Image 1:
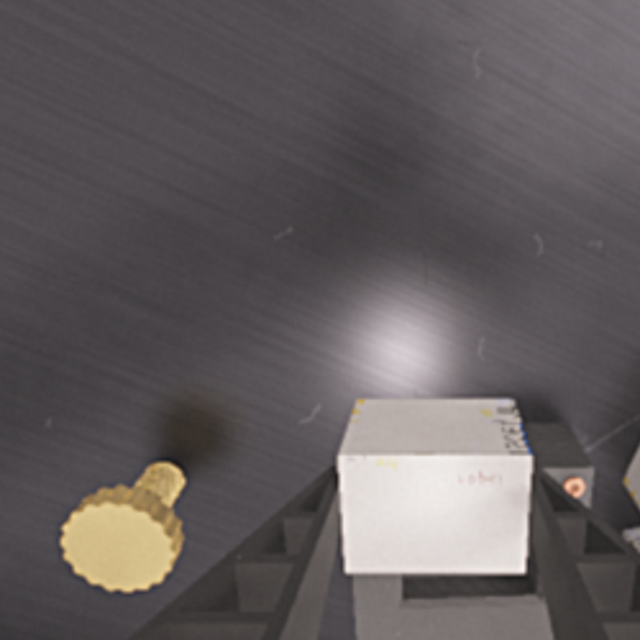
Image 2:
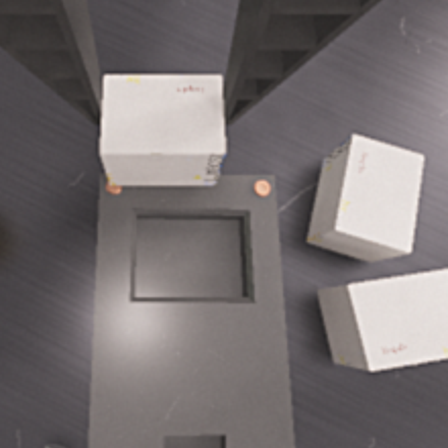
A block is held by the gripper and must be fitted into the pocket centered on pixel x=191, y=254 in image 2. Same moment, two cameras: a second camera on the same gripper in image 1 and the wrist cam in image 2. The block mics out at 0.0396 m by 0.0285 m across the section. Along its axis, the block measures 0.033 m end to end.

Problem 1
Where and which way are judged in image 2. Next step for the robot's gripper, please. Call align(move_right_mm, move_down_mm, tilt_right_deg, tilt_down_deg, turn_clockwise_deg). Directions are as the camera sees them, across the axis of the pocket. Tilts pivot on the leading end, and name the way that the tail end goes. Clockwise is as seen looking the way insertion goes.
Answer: align(10.9, 39.3, 3, 3, 0)
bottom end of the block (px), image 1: [435, 449]
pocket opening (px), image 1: [471, 561]
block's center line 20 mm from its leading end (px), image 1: [435, 486]
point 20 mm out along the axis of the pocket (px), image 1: [479, 609]
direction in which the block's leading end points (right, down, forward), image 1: [0.00, -0.36, 0.93]
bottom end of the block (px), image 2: [162, 150]
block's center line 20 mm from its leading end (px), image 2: [162, 129]
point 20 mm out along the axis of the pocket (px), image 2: [198, 247]
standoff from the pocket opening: 0.3 cm
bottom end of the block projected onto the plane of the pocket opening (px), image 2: [162, 153]
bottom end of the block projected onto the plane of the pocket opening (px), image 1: [434, 444]
